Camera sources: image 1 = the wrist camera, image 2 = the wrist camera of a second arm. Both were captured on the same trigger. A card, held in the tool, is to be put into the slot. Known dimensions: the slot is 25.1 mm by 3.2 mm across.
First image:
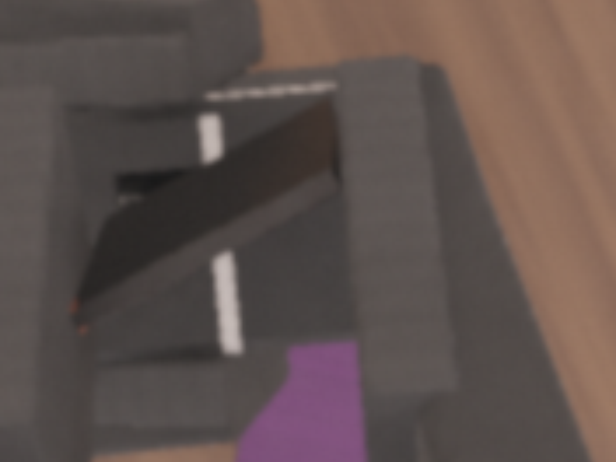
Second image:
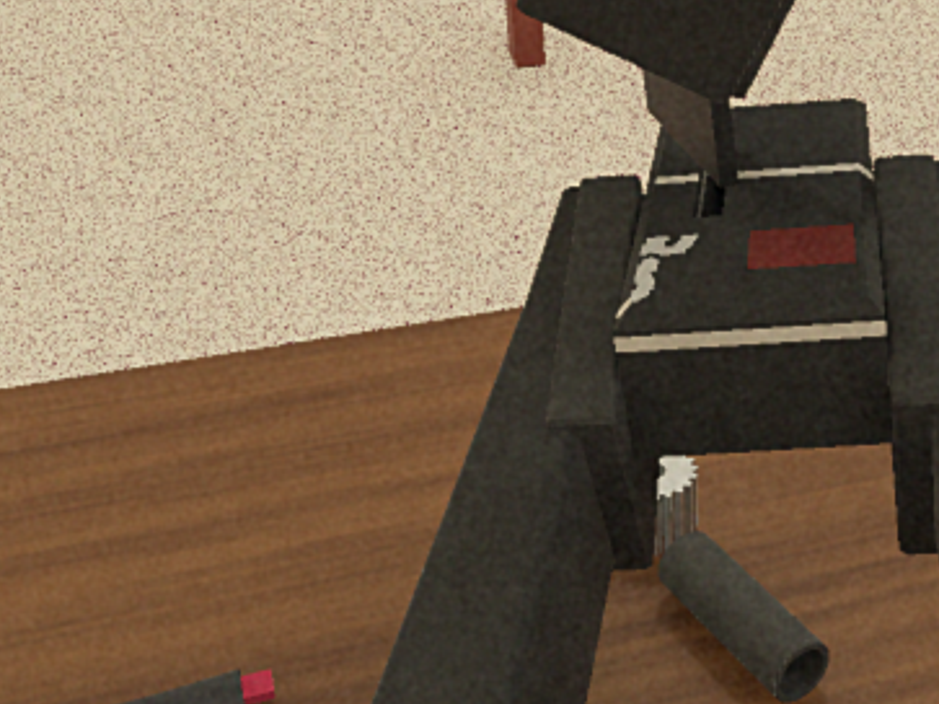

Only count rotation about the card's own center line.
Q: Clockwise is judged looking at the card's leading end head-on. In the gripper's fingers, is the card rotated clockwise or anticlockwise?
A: Clockwise

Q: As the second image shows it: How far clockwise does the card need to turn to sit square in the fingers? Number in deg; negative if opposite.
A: 24

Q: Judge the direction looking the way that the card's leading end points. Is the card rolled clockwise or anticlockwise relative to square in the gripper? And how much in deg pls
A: Anticlockwise, 24°

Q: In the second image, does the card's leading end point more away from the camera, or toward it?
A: Away
